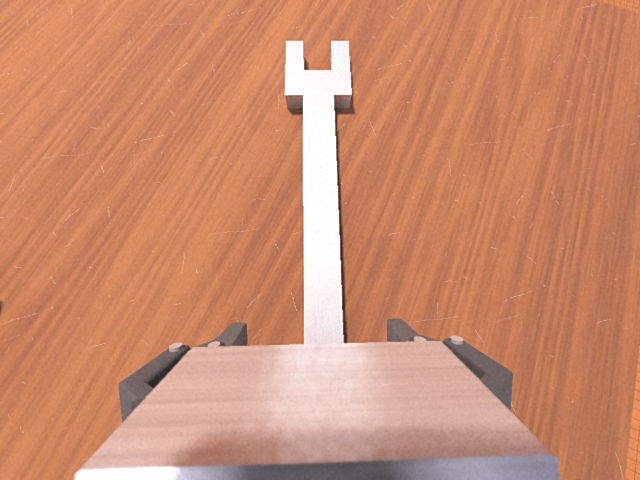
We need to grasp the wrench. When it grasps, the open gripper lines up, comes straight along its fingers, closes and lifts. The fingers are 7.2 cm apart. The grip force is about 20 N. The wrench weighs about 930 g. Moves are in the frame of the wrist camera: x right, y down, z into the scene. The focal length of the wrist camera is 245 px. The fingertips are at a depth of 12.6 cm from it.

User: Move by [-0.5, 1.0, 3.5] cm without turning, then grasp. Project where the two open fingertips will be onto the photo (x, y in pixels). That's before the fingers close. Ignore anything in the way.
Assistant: [255, 328] and [364, 325]

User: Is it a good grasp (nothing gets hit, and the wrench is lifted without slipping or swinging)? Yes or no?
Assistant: No

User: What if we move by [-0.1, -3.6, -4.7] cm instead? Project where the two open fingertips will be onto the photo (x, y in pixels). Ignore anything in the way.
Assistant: [198, 277] and [422, 272]

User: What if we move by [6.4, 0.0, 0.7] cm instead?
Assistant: [368, 328] and [500, 325]

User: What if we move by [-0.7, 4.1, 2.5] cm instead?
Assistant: [248, 385] and [365, 382]

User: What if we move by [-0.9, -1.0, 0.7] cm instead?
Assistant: [234, 310] and [366, 307]
